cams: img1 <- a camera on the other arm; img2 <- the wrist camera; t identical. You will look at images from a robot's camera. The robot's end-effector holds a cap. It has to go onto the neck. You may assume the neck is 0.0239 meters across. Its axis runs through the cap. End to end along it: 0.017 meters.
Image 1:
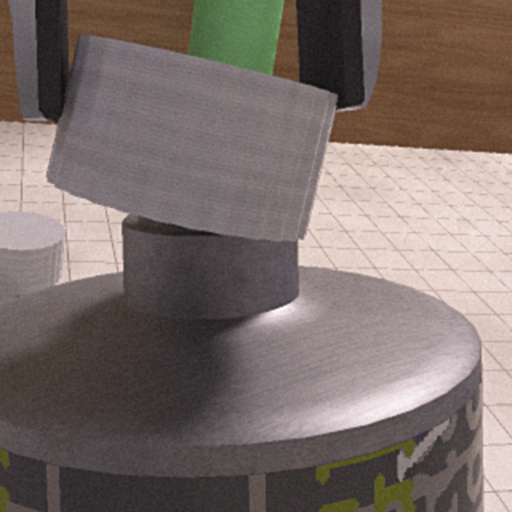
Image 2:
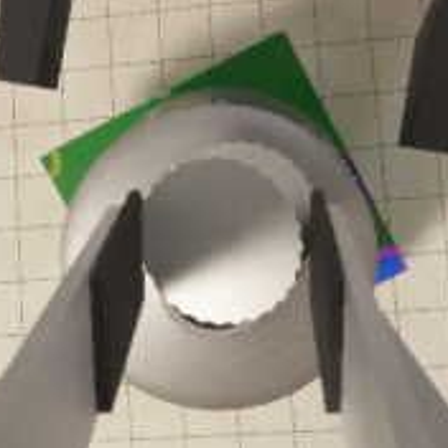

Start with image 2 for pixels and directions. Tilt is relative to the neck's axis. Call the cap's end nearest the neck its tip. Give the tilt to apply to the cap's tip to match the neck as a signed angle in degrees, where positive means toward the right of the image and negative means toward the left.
-15°
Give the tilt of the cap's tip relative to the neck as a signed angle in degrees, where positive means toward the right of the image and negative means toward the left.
+15°
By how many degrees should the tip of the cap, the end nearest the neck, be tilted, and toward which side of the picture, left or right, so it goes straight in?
15° to the left
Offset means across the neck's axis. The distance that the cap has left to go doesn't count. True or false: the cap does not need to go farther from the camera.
False
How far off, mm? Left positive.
-4.0 mm
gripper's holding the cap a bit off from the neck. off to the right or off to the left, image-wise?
to the right
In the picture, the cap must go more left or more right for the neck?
More left
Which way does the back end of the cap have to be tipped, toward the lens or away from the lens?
Toward the lens
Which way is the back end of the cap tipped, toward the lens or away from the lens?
Away from the lens
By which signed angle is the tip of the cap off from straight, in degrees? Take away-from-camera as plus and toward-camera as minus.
-2°
